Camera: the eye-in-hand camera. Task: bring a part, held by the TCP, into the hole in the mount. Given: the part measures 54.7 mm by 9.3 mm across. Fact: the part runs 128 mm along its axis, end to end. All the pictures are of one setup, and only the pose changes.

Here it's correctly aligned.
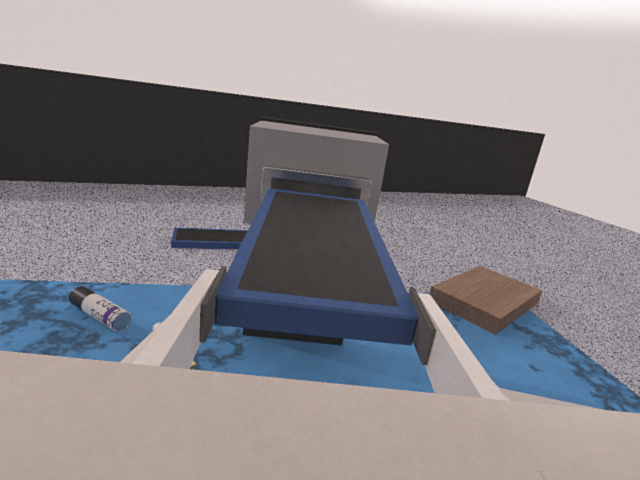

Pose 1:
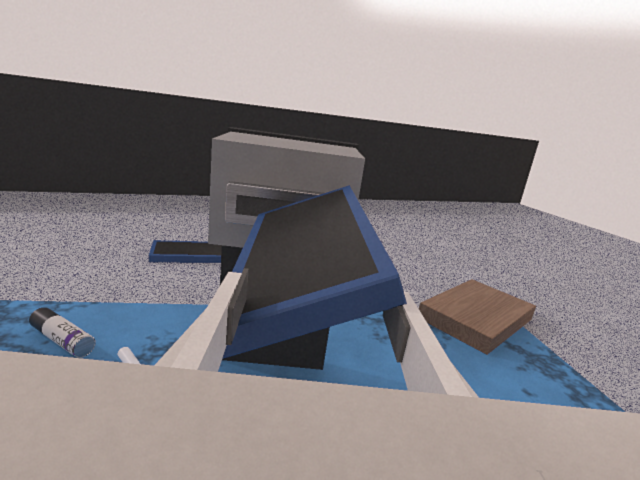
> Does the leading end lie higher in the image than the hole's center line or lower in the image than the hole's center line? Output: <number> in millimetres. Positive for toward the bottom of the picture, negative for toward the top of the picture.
-2.0
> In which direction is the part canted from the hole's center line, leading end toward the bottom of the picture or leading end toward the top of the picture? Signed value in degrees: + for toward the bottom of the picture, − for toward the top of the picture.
1
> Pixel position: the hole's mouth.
(285, 210)

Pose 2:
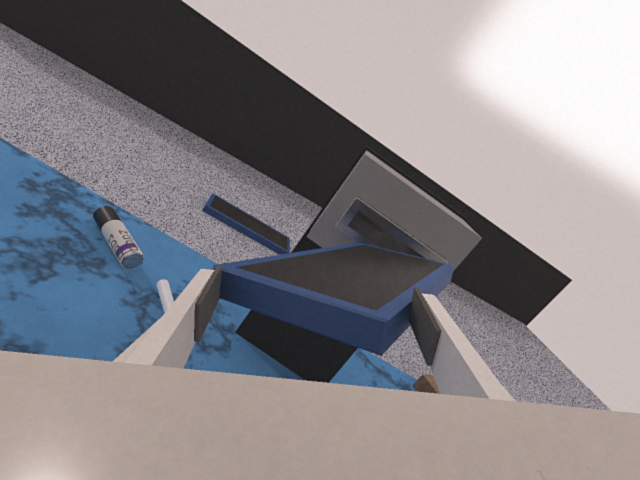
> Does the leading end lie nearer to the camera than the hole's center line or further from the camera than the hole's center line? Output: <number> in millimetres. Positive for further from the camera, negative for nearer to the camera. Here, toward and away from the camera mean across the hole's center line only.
5.1
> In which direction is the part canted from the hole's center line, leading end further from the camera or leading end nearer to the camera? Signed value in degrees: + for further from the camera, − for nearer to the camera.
15
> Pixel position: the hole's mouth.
(391, 245)

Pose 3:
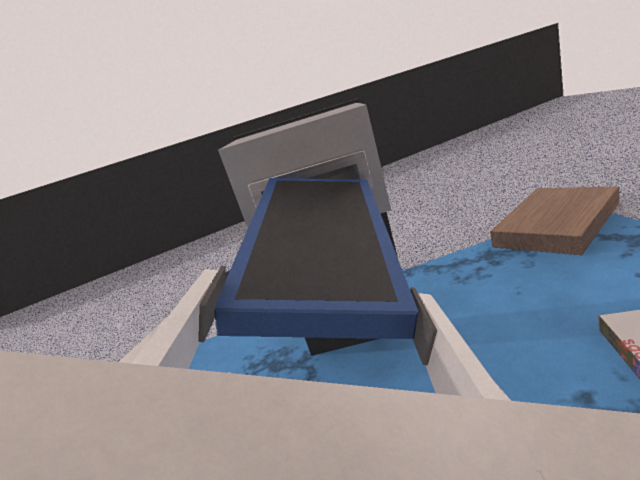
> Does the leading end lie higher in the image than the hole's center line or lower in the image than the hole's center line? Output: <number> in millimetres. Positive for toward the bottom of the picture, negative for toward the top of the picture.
-1.0
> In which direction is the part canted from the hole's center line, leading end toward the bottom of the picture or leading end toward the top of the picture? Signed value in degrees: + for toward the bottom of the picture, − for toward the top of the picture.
-4
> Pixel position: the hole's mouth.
(311, 187)
